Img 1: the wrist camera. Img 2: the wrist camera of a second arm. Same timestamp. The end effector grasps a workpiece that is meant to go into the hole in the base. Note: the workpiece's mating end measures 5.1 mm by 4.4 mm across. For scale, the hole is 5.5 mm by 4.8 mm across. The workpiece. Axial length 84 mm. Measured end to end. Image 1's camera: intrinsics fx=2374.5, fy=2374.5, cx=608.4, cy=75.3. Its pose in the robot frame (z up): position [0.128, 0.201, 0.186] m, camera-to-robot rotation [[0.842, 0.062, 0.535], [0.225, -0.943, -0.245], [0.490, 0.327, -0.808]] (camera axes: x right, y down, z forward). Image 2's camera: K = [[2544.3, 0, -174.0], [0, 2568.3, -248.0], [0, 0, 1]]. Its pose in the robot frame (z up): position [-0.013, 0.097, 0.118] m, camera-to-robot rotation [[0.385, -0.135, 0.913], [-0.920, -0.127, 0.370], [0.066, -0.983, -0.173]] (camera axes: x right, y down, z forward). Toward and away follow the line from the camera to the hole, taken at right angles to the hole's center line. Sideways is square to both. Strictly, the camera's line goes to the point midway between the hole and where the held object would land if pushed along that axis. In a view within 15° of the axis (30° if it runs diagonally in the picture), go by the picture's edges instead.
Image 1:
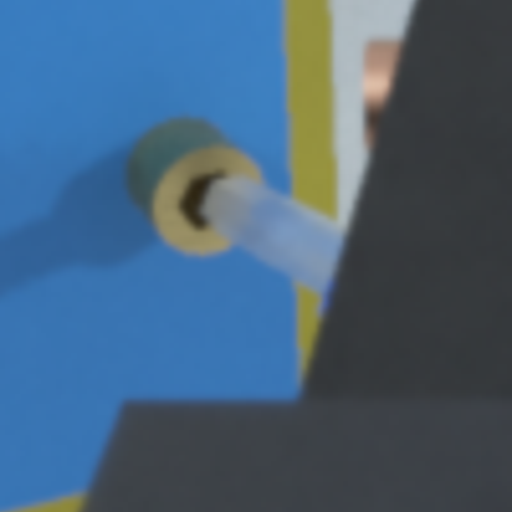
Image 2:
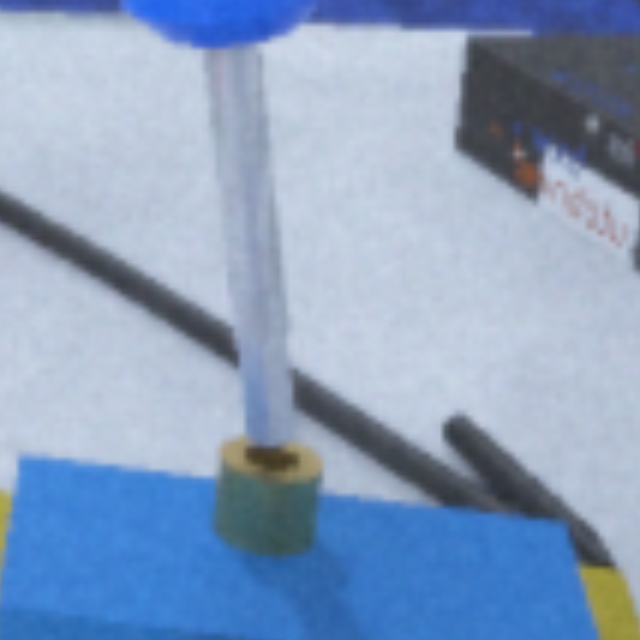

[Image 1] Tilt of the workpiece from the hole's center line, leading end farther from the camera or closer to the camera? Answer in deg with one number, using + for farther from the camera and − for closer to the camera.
9
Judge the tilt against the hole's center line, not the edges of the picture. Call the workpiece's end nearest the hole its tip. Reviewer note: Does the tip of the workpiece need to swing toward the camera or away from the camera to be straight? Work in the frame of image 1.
The tip needs to swing 9° toward the camera.
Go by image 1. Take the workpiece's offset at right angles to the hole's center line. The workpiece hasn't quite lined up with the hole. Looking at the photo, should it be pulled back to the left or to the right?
It should be pulled back to the left.
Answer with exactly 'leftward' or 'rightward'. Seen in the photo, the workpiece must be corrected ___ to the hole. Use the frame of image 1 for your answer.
leftward
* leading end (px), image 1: (229, 204)
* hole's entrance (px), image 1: (209, 201)
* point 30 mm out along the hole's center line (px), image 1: (360, 358)
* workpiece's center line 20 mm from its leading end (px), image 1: (324, 255)
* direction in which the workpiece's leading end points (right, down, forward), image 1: [-0.48, -0.14, 0.86]
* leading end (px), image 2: (272, 438)
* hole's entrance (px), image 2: (271, 457)
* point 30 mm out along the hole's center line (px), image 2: (303, 137)
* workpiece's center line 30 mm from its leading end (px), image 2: (238, 117)
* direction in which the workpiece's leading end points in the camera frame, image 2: [0.12, 0.98, 0.14]
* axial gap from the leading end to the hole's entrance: 1.4 mm
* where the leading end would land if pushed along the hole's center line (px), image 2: (270, 452)
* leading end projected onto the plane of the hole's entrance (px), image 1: (223, 197)
